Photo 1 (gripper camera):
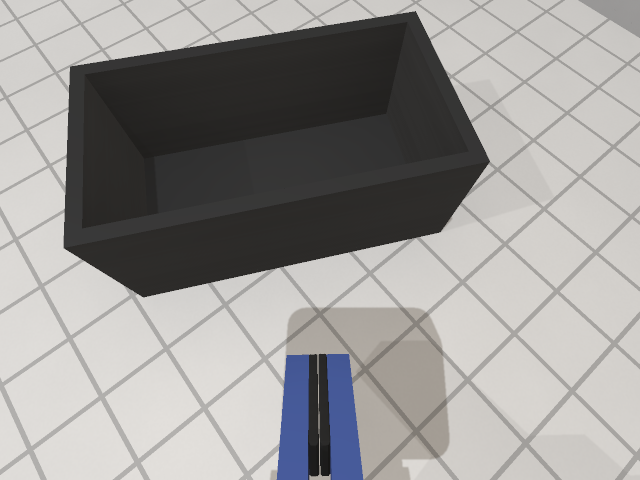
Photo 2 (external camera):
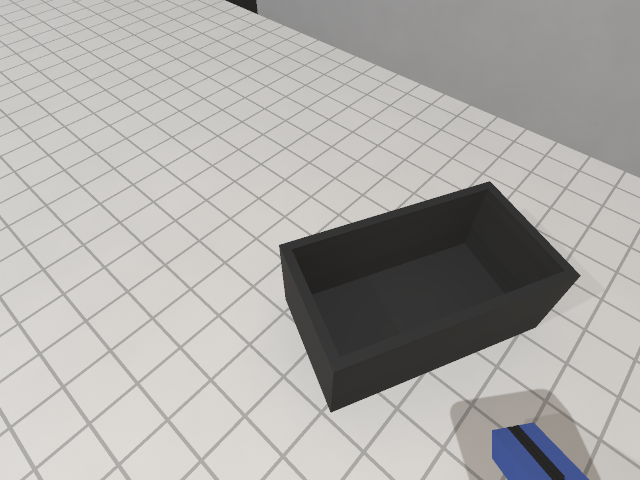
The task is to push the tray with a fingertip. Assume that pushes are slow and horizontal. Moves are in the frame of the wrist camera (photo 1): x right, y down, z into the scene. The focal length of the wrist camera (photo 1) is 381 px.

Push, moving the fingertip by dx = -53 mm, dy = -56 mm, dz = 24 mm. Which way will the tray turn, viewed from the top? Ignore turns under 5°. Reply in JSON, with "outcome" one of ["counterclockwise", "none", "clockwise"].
{"outcome": "clockwise"}

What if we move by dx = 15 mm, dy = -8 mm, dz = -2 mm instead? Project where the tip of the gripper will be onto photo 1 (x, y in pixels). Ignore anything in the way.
[381, 338]

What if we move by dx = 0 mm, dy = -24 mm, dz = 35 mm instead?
[318, 263]

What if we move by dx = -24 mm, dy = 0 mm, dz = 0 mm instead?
[220, 369]

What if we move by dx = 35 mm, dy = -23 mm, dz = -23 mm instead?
[510, 285]
